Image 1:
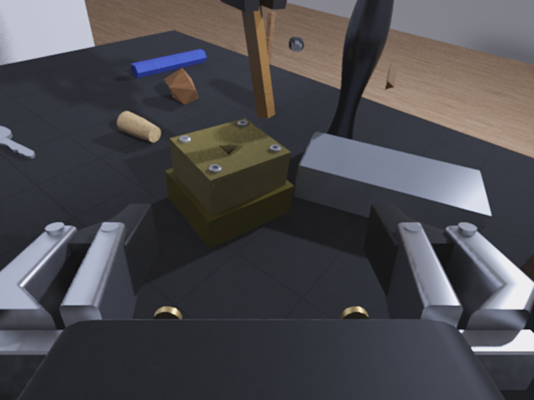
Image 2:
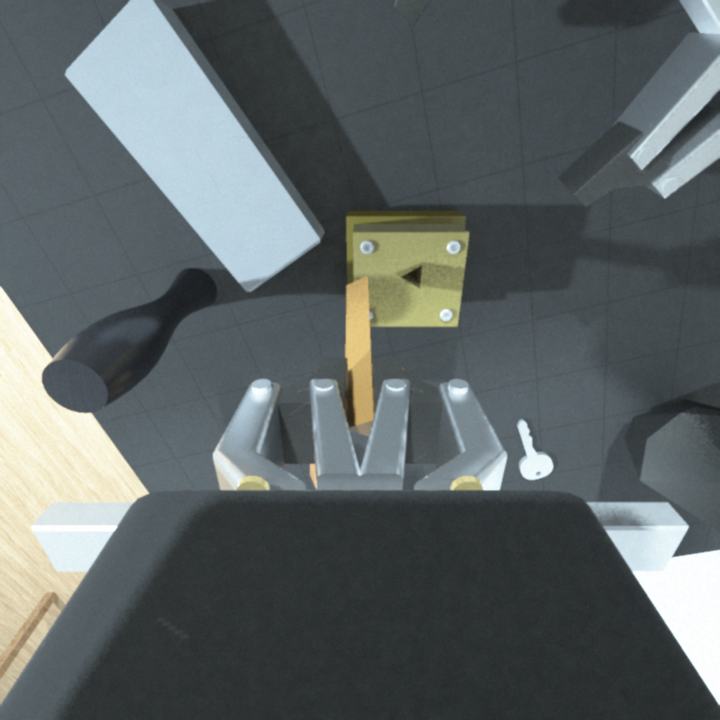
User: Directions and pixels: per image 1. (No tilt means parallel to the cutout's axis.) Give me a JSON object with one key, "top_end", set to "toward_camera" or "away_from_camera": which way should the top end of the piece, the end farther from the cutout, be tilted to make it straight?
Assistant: {"top_end": "toward_camera"}
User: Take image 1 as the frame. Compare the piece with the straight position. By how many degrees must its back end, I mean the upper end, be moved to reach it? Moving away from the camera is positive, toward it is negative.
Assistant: -17°
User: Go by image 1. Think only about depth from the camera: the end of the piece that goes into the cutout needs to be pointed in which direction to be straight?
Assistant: Away from the camera
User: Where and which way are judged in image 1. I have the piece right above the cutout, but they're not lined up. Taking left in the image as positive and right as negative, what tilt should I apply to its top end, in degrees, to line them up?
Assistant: -13°
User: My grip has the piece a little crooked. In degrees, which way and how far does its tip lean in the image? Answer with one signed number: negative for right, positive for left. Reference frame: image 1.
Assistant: -13°
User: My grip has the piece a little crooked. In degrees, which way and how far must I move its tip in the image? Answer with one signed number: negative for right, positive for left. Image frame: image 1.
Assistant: 13°
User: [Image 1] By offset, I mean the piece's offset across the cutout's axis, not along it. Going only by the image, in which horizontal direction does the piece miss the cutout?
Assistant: Rightward
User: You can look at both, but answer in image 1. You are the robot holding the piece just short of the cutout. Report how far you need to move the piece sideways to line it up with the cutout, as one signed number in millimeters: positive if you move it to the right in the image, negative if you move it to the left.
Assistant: -17.6 mm
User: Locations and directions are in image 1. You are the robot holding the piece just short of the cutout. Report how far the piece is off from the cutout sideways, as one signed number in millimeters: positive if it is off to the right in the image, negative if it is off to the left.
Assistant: +17.6 mm
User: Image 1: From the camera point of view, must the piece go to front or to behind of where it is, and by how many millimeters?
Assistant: To front, 13.0 mm
